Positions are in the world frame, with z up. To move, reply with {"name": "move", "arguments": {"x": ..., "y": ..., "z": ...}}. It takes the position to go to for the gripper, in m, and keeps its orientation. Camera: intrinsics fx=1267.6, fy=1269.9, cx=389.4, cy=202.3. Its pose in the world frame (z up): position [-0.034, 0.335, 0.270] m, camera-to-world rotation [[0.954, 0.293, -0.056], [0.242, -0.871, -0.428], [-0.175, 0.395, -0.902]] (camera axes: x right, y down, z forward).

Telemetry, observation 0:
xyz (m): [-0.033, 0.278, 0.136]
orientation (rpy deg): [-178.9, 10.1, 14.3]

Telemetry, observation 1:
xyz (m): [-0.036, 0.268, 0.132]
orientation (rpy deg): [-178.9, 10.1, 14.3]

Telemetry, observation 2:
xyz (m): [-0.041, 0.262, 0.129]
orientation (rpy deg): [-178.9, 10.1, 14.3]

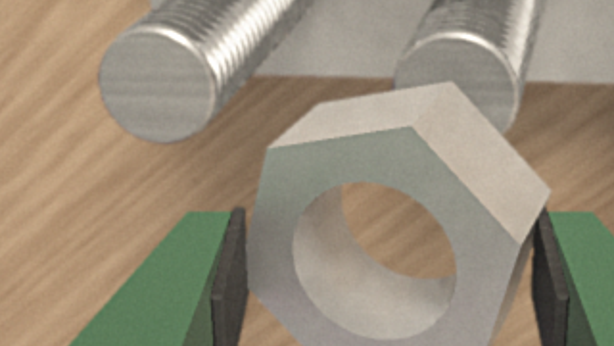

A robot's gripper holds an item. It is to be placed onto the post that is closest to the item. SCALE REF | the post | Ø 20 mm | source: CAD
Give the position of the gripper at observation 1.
[-0.036, 0.268, 0.132]
